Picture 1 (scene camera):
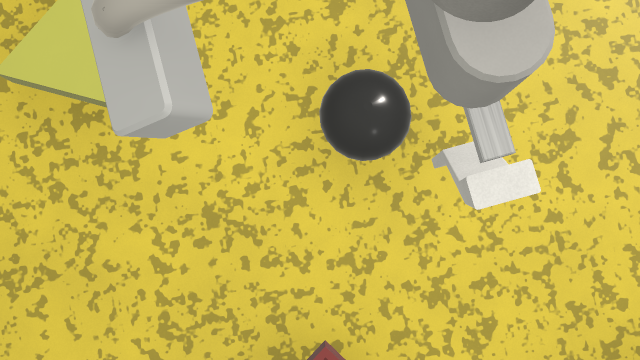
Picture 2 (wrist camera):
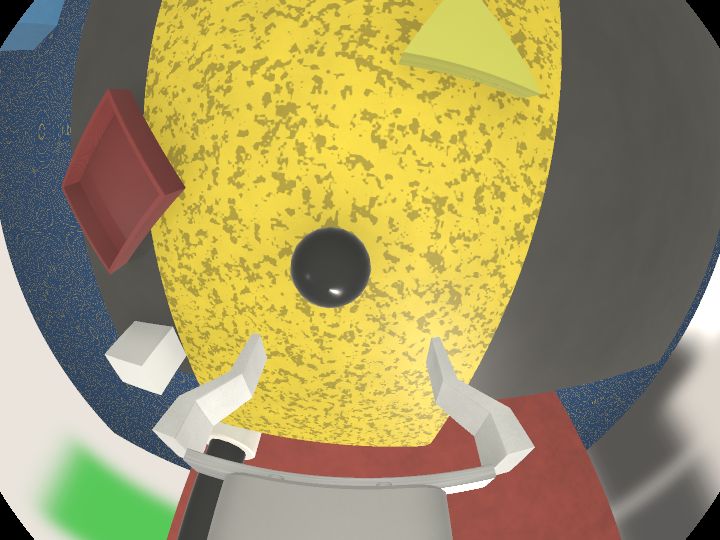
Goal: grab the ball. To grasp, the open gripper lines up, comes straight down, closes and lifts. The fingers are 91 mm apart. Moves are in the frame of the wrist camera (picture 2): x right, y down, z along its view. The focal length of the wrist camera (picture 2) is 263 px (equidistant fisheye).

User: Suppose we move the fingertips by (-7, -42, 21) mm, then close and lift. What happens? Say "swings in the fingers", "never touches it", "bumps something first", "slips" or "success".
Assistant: success

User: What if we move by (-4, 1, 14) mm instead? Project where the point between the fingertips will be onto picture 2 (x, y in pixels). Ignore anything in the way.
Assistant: (339, 346)

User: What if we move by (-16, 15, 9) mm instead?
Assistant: (318, 369)

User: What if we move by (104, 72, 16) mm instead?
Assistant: (491, 428)

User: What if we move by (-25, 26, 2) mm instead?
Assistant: (301, 390)

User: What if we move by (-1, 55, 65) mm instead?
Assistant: (348, 389)

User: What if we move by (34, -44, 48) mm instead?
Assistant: (396, 269)

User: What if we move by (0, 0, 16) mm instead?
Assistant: (345, 343)

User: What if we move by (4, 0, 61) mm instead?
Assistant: (353, 327)
